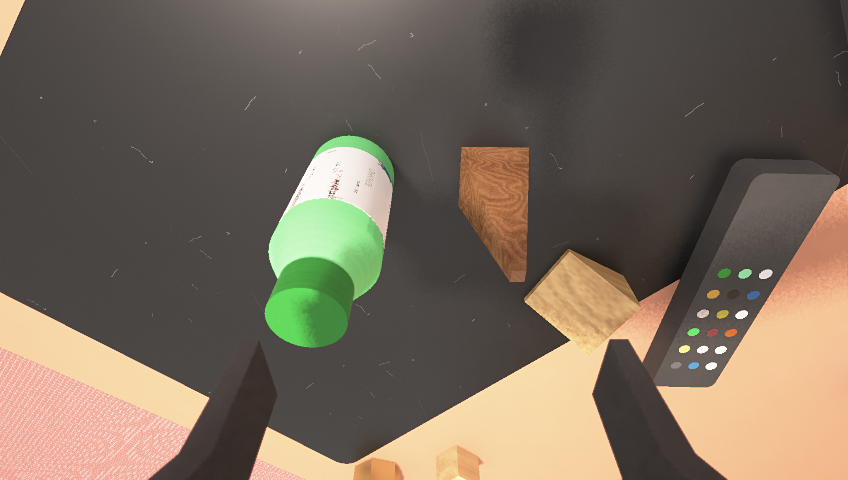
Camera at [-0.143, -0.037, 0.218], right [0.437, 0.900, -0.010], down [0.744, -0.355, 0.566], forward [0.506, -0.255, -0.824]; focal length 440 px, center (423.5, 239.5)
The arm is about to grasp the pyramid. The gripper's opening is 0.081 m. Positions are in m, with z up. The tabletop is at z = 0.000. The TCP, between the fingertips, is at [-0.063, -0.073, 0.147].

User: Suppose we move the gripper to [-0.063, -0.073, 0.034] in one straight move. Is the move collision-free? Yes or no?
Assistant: No

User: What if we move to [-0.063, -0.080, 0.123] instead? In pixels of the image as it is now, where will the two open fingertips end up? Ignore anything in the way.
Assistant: [273, 312] and [549, 310]

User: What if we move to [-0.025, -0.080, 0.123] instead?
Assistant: [341, 386] and [582, 386]

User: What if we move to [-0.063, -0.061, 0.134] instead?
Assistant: [321, 318] and [632, 316]

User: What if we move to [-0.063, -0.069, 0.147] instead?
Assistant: [282, 365] and [616, 363]

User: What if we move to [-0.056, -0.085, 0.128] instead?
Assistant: [271, 345] and [545, 343]
